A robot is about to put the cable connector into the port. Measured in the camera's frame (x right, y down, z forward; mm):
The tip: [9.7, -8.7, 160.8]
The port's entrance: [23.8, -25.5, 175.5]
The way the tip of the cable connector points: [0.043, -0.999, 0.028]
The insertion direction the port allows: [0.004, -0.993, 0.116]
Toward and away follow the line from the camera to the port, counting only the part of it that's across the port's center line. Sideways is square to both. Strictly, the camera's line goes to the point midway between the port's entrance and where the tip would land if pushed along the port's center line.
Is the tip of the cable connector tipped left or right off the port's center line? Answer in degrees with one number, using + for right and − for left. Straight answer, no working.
3
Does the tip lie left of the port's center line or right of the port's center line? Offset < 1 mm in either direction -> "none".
left
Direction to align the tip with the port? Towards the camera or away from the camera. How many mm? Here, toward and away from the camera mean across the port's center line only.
away, 14 mm
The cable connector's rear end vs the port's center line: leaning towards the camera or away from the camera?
away
